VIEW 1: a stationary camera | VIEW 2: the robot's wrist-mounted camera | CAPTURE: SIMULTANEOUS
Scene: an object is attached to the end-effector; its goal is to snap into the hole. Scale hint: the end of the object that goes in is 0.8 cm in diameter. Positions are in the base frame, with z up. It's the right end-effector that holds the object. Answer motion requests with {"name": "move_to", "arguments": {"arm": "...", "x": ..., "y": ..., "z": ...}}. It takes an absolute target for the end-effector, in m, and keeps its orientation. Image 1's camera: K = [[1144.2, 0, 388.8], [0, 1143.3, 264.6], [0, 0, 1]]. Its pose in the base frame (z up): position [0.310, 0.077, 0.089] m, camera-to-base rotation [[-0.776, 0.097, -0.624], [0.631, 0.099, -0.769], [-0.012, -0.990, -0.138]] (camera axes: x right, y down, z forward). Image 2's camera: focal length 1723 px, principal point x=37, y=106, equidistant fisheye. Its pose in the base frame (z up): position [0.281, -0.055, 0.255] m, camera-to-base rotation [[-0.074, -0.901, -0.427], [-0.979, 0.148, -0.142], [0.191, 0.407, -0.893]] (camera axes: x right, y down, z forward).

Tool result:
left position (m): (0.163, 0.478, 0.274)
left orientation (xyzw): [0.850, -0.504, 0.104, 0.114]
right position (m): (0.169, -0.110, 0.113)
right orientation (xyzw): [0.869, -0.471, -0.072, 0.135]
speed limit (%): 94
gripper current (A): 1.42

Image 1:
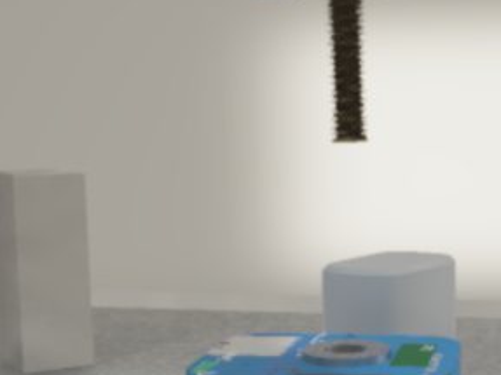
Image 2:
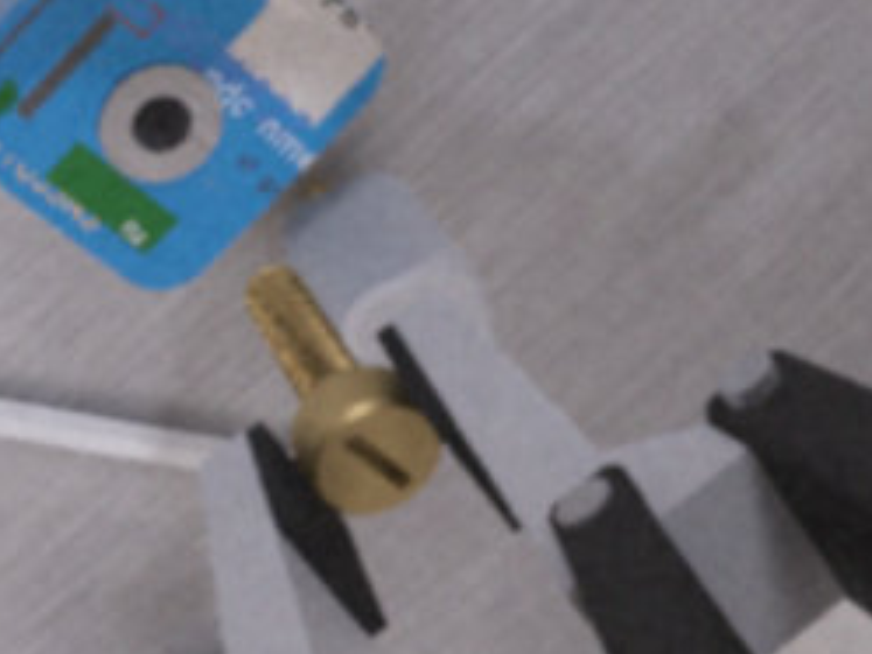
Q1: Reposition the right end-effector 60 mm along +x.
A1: {"name": "move_to", "arguments": {"arm": "right", "x": 0.229, "y": -0.110, "z": 0.113}}
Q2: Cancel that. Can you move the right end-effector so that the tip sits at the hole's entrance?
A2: {"name": "move_to", "arguments": {"arm": "right", "x": 0.173, "y": -0.107, "z": 0.071}}
